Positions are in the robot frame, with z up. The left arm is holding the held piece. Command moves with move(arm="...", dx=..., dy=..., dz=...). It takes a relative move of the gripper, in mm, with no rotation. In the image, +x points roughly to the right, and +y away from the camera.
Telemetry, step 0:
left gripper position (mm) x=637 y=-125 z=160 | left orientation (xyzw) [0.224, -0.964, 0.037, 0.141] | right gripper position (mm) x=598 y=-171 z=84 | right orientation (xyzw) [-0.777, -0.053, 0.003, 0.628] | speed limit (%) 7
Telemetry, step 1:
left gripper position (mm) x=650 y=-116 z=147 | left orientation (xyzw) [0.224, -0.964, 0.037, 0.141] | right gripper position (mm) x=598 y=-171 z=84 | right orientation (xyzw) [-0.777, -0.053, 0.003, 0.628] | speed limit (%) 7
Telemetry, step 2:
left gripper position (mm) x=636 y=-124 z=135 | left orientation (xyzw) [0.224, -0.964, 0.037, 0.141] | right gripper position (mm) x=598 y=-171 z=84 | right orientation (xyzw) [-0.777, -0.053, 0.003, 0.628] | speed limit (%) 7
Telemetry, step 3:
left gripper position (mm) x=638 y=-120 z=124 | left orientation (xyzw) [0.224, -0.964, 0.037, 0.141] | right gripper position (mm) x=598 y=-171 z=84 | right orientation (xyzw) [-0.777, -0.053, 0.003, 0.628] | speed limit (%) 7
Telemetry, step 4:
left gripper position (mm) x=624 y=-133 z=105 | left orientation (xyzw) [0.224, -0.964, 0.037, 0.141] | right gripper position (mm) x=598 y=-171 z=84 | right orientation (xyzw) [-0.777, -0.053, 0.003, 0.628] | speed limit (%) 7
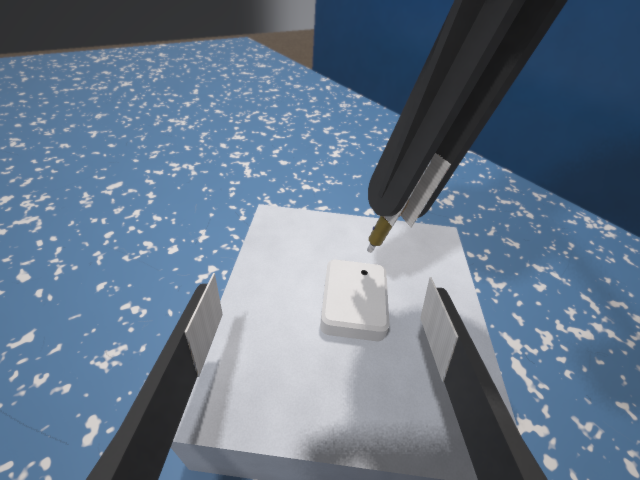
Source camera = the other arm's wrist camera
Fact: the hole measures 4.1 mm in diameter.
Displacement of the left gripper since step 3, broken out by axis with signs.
x=-14 y=-13 z=-19
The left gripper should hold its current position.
move(arm="left", dx=0, dy=0, dz=0)
